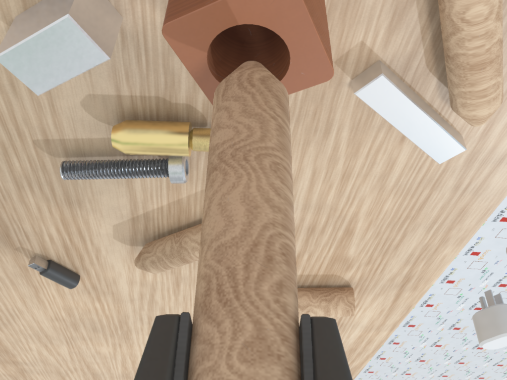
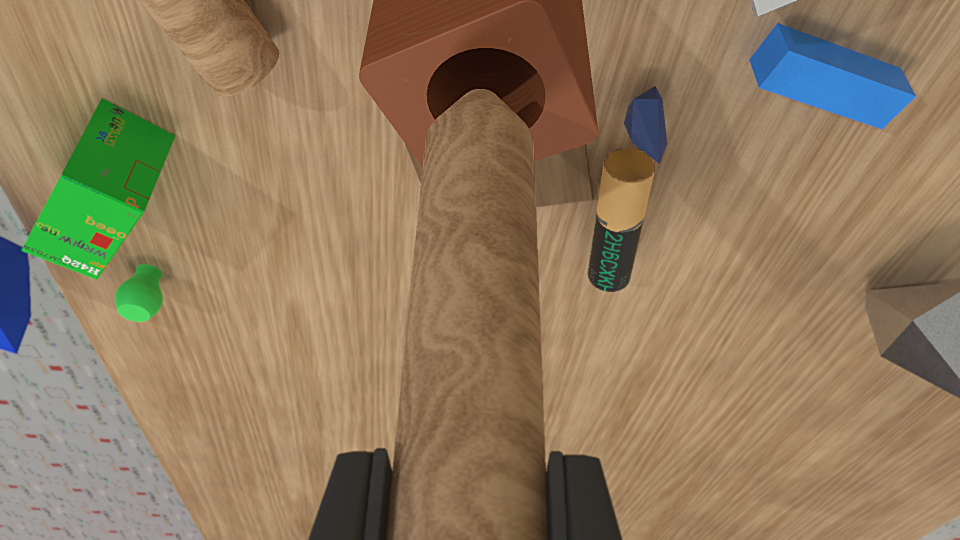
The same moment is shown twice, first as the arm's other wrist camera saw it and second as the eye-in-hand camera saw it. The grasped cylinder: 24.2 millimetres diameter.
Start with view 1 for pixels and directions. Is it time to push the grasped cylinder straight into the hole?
Yes. It's lined up and straight, so slide it straight in.
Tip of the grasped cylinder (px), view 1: [251, 71]
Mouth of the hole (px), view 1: [248, 60]
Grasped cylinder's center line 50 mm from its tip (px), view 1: [249, 187]
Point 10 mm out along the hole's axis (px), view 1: [247, 79]
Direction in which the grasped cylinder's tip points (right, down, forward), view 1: [0.01, -0.79, 0.62]
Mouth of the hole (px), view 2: [486, 98]
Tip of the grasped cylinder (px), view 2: [480, 104]
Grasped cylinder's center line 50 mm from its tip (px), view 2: [475, 272]
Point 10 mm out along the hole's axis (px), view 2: [485, 126]
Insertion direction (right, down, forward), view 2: [0.02, -0.79, 0.62]
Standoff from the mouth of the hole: 4.2 mm
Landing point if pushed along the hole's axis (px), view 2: [480, 93]
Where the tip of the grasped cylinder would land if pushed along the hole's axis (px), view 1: [252, 64]

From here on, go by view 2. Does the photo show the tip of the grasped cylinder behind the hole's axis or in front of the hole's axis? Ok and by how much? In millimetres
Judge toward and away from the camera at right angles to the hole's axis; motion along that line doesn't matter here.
In front, 1.5 mm
